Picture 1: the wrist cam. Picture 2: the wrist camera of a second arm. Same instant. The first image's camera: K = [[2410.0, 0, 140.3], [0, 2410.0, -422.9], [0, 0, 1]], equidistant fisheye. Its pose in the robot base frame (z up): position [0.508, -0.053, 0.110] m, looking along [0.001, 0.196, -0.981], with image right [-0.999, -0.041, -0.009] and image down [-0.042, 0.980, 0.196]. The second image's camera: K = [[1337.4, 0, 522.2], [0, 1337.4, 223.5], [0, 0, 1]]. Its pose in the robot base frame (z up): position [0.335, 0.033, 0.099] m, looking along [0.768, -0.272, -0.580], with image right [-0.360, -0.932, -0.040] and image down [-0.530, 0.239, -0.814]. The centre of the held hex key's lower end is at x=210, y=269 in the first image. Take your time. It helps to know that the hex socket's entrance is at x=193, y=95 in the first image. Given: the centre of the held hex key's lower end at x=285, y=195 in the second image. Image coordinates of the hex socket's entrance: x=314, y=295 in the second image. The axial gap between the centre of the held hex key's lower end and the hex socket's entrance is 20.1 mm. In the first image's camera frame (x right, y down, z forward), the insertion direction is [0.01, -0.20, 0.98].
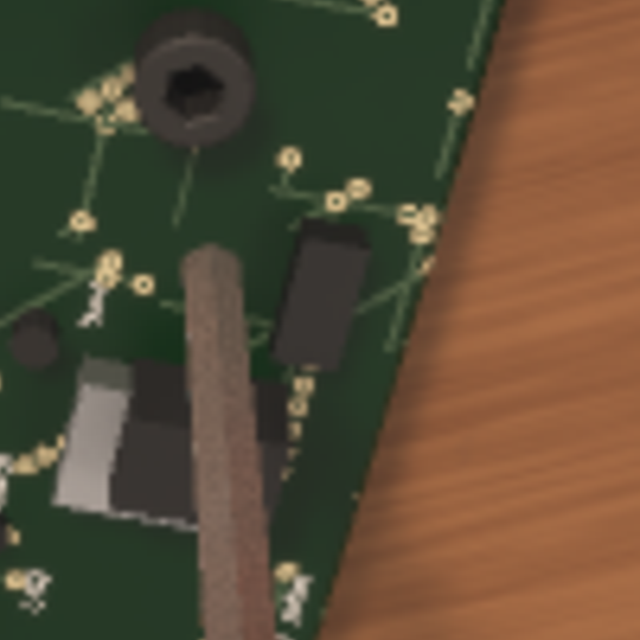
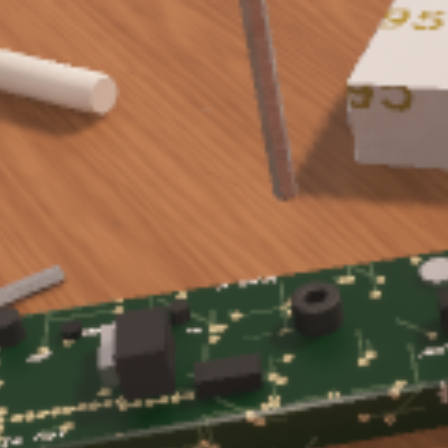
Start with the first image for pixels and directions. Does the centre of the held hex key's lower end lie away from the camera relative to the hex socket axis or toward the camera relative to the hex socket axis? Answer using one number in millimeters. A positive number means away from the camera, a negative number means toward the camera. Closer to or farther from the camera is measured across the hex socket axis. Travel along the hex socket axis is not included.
2.0
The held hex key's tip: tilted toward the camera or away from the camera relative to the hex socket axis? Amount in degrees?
toward, 0.2°
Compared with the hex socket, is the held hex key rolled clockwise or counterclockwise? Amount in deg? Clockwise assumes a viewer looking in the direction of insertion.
Unclear from this view: probably between 5.0° clockwise and 25.0° counterclockwise. I'd look again from closer, or from another side.
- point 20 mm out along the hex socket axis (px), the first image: x=197, y=237
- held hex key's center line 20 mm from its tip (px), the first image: x=225, y=459
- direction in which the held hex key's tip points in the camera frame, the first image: [-0.01, -0.20, 0.98]
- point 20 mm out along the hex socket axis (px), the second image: x=297, y=190
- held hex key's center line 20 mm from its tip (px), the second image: x=265, y=78
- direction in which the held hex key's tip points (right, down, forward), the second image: [0.04, 0.80, 0.60]
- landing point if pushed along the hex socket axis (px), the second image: x=304, y=301
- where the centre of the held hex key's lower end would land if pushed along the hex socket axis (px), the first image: x=205, y=123
